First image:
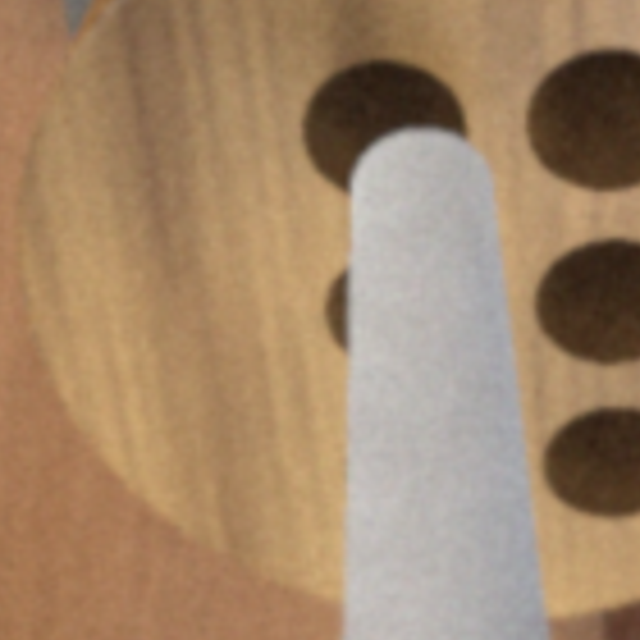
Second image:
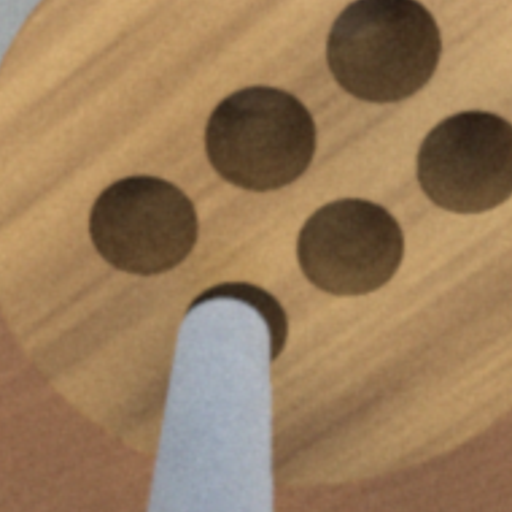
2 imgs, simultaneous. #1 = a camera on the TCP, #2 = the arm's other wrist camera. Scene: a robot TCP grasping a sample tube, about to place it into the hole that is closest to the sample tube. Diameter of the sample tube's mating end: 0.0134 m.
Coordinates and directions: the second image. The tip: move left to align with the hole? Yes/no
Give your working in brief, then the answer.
Tip at (223, 337), hole at (235, 329)
Gap along the axis ≈ 8.2 mm
Pushed straight in, it lands at (224, 308)
Its miss has a component of 10.9 px left
Scale that way ≈ 6.43 px/mm
Offset = 10.9 / 6.43 = 1.7 mm
So: no

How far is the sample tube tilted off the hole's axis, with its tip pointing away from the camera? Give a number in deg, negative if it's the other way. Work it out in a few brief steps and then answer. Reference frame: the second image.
If it were straight, the sample tube would be seen about 32° from end-on
It's seen about 29° from end-on
Its rear end leans 32 - 29 = 3° towards the camera, so its tip points away from the camera
So: 3

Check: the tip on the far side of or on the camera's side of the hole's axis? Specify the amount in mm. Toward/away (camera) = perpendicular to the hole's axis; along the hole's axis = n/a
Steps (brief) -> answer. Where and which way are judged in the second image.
The second image: tip at (223, 337), hole at (235, 329)
The first image: tip at (422, 183), hole at (384, 132)
Let g be the gap along the axis, d the offset away from the second image's camera, and s the offset to the right in the second image
s ≈ -1.7 mm
In the second image it looks 1.2 mm out along the axis: 0.52 g + 0.85 d + 0.01 s = 1.2
In the first image it looks 4.5 mm out along the axis: 0.52 g - 0.43 d + 0.74 s = 4.5
Solving: g = 8.1 mm, d = -3.5 mm
So: camera's side, 3.5 mm

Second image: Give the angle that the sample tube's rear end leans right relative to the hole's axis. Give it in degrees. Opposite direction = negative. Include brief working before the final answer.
Tip at (223, 337)
30 mm back along its center line: (213, 470)
If it were straight, that would be at (219, 481)
The difference has a component of 6.1 px left
At about 8.65 px/mm, that's 6.1 / 8.65 = 0.7 mm
Its rear end leans asin(0.7 / 30) = 1° that way, so its tip points right
So: -1
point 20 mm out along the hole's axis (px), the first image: (374, 249)
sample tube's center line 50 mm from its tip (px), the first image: (443, 590)
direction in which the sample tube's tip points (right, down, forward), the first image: [-0.05, -0.47, 0.88]
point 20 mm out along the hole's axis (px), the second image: (234, 409)
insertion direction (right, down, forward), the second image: [-0.02, -0.28, 0.96]
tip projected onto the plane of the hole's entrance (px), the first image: (424, 139)

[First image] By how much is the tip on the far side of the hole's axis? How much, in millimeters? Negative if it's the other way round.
0.4

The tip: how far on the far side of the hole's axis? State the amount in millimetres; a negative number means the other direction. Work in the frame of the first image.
0.4

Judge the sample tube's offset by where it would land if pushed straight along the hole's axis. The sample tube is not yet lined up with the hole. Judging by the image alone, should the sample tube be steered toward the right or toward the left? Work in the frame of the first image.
Toward the left

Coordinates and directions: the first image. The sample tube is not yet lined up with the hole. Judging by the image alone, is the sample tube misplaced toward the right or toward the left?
Toward the right
